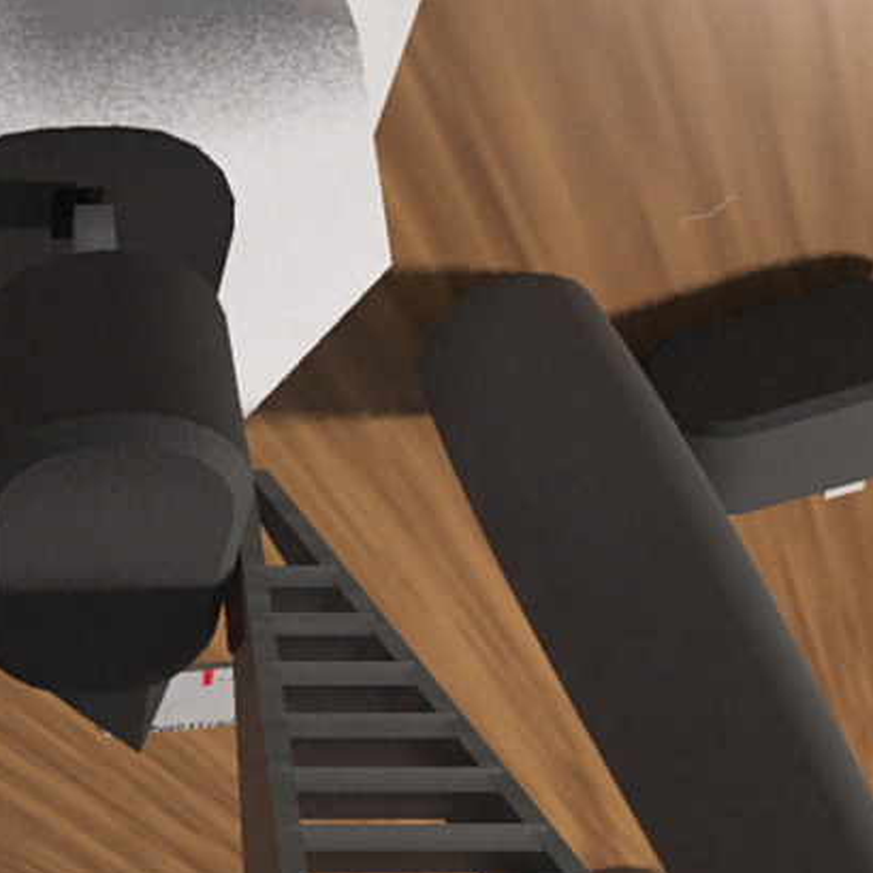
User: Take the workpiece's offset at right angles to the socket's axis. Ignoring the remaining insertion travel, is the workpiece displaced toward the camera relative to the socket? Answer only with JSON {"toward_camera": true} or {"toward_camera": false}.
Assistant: {"toward_camera": true}
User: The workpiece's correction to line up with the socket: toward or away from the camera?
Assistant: Away
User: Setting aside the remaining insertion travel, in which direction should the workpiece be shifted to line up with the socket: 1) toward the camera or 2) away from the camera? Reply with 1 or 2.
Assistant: 2
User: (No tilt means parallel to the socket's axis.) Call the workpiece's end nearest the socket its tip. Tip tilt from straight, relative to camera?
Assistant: 4.9° away from the camera.
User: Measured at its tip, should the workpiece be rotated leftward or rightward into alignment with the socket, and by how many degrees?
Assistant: Leftward, 2.7°
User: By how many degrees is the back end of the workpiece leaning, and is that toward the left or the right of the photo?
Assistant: 2.7°, toward the left.
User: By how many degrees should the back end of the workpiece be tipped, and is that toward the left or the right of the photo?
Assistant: 2.7°, toward the right.
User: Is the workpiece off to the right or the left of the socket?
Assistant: It's off to the right.
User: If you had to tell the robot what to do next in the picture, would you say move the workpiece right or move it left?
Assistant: I'd say move it left.
